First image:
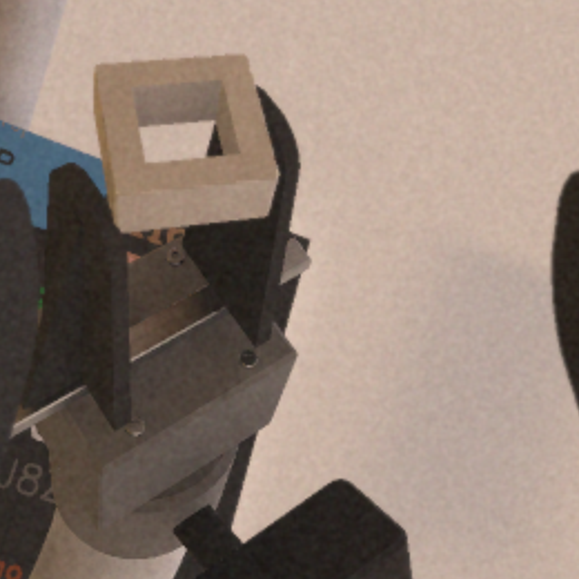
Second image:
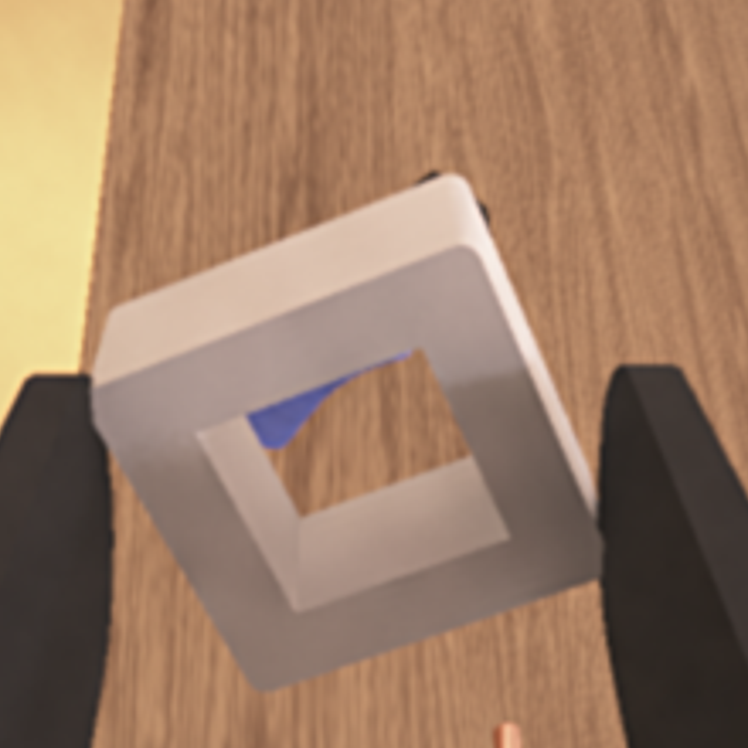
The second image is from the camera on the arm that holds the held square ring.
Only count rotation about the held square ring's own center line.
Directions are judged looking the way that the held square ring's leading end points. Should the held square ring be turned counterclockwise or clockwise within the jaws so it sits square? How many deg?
clockwise, 23°
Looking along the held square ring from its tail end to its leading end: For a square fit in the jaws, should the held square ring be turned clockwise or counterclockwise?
clockwise
